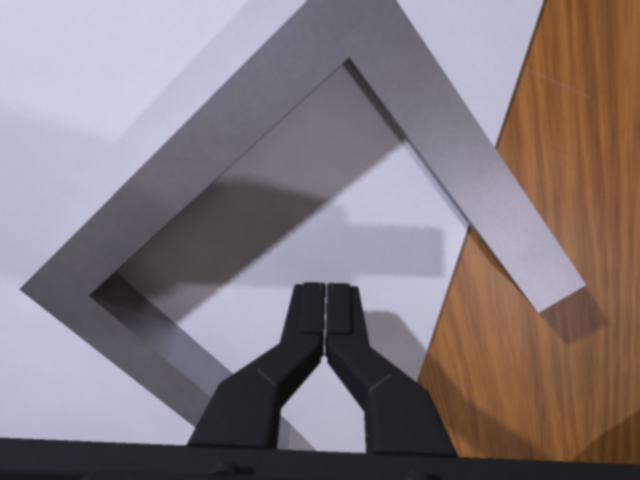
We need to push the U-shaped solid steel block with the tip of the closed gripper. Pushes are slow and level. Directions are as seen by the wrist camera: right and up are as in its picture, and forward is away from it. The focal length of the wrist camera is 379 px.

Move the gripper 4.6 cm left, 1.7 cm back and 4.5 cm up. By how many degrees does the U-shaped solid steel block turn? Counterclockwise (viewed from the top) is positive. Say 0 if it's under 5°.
0

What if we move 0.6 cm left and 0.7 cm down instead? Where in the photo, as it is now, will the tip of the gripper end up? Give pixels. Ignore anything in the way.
[305, 318]
